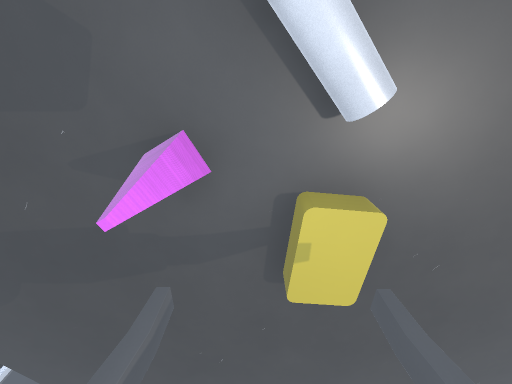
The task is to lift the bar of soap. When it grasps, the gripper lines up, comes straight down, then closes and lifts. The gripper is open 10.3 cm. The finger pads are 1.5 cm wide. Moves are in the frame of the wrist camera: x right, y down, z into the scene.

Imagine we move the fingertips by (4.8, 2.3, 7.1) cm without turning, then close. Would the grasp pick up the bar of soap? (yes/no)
yes
